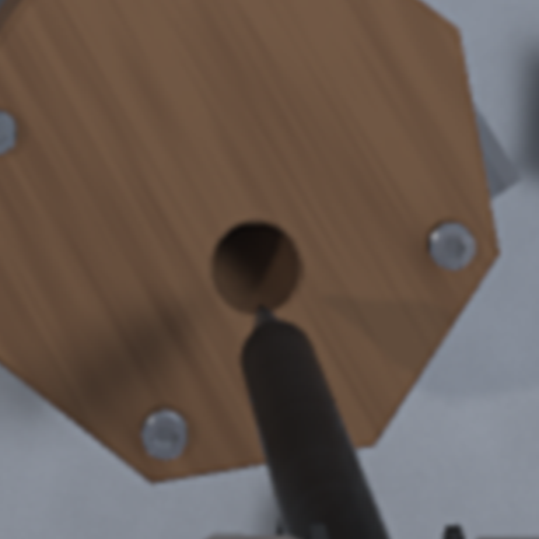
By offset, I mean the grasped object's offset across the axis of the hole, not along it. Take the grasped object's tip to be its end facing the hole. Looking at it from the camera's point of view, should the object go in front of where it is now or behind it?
behind
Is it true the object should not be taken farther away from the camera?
No
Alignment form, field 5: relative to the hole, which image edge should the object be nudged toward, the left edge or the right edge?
Right edge
